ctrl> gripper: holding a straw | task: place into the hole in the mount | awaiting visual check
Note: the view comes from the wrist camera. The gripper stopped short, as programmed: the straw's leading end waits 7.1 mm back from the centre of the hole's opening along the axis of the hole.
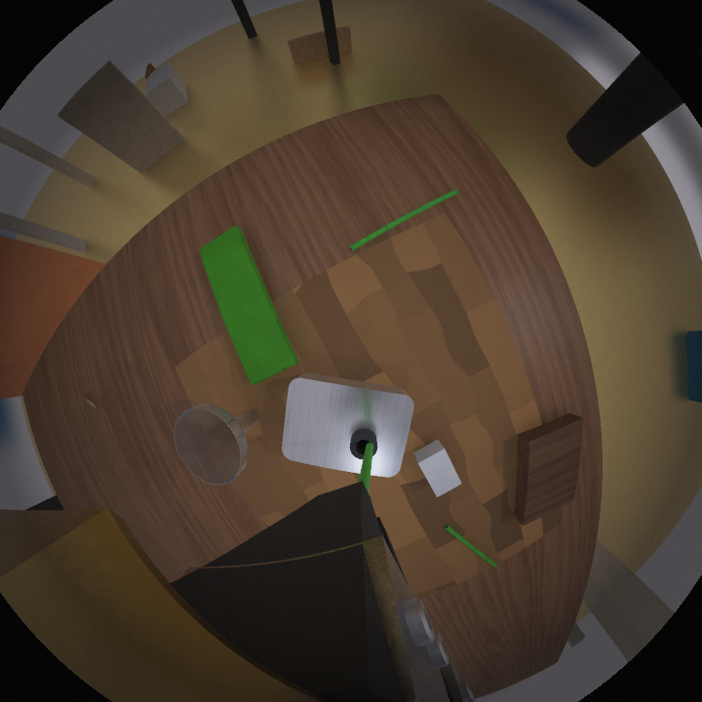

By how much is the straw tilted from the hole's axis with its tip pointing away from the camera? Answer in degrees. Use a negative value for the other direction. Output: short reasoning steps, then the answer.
If it were straight, the straw would be seen about 22° from end-on
It's seen about 13° from end-on
Its back end leans 22 - 13 = 9° towards the camera, so its tip points away from the camera
Answer: 9
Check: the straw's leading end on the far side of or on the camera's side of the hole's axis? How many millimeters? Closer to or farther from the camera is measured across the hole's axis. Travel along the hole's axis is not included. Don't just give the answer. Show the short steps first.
Tip at (369, 446), hole at (363, 447)
Gap along the axis ≈ 7.1 mm
Pushed straight in, it lands at (369, 442)
Its miss has a component of 5.0 px towards the camera
Scale that way ≈ 1.36 px/mm
Offset = 5.0 / 1.36 = 3.7 mm
Answer: 3.7 mm to the camera's side
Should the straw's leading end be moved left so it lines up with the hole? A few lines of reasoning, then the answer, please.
Tip at (369, 446), hole at (363, 447)
Gap along the axis ≈ 7.1 mm
Pushed straight in, it lands at (369, 442)
Its miss has a component of 6.0 px right
Scale that way ≈ 1.5 px/mm
Offset = 6.0 / 1.5 = 4.0 mm
Answer: yes
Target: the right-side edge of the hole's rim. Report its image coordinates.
(371, 447)
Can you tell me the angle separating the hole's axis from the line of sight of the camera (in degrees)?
23
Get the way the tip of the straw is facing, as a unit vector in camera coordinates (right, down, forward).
[0.13, 0.13, 0.98]
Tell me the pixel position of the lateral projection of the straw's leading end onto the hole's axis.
(363, 451)
